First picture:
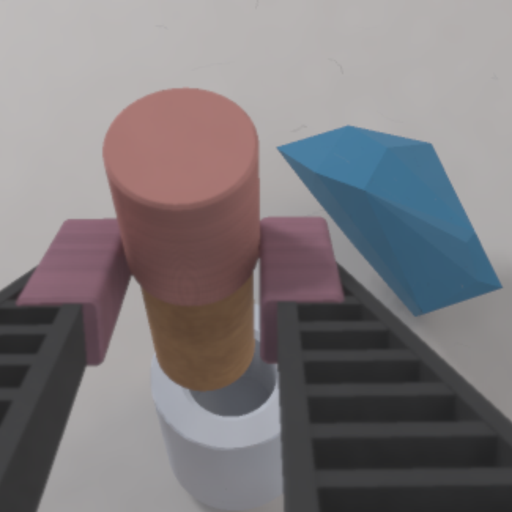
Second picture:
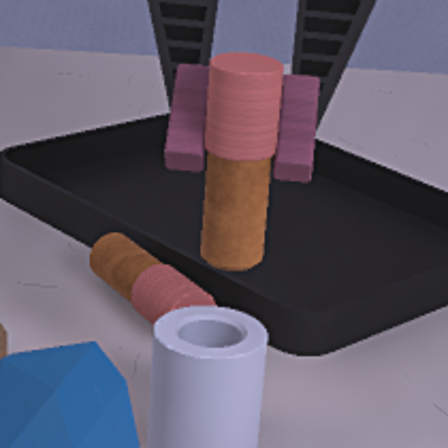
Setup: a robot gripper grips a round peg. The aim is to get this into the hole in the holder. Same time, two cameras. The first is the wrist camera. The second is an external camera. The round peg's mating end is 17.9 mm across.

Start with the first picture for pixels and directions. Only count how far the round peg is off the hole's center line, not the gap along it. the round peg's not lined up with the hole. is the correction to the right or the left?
to the right
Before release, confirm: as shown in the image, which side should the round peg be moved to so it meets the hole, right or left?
Right
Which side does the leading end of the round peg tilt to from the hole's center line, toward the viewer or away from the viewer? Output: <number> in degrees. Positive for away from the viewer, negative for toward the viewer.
0
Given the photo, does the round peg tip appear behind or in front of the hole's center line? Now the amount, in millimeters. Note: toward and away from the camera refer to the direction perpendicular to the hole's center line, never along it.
In front, 4.7 mm
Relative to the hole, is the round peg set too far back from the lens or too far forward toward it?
Too far forward toward the lens, 4.7 mm.
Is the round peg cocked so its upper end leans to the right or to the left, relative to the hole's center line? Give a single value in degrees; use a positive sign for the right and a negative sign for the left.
0
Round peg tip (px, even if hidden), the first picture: [205, 349]
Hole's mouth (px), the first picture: [231, 371]
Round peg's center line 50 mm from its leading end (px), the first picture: [185, 186]
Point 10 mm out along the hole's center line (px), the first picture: [230, 349]
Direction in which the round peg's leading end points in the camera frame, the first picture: [-0.01, 0.55, 0.83]
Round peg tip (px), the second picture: [231, 260]
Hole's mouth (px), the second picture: [210, 330]
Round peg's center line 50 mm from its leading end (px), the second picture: [244, 94]
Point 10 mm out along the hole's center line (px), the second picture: [213, 299]
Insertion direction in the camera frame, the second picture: [-0.09, 0.91, 0.40]
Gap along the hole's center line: 20.3 mm
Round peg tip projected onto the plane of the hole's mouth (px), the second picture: [226, 323]
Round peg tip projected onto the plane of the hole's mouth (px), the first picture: [211, 395]
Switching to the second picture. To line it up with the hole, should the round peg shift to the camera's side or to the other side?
the camera's side
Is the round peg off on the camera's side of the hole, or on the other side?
the other side
